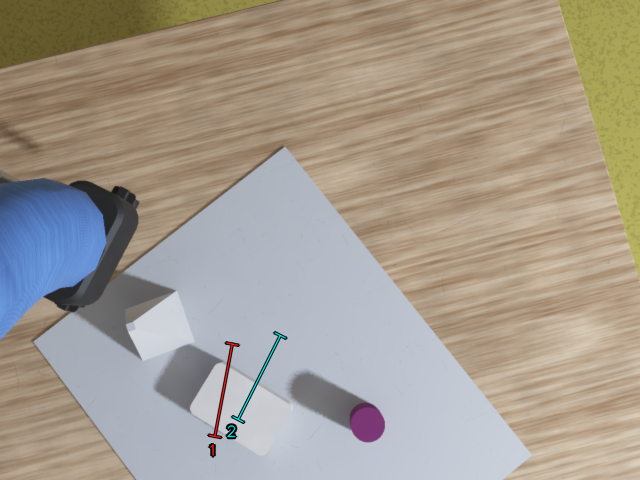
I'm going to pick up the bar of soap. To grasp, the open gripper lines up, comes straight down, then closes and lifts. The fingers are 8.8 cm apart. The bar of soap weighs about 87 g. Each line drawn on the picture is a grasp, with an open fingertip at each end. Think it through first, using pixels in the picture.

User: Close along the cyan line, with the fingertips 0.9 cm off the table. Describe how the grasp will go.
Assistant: Open fingertips: (238, 419) and (280, 335)
Way in: a finger hits the bar of soap at (233, 420).
Answer: A finger hits the bar of soap on the way in.
